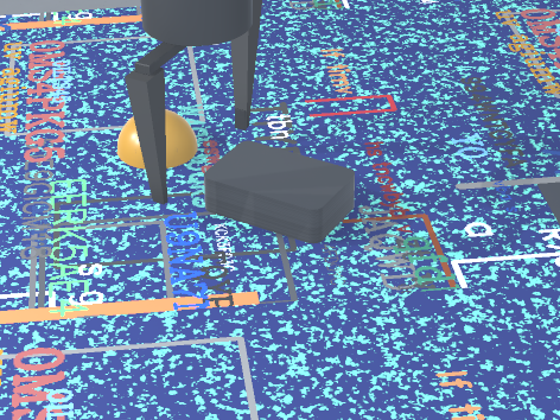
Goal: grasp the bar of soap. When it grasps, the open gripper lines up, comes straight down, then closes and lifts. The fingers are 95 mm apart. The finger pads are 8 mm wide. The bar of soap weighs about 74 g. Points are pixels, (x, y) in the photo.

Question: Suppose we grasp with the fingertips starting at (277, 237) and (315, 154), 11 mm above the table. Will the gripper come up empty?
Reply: No.
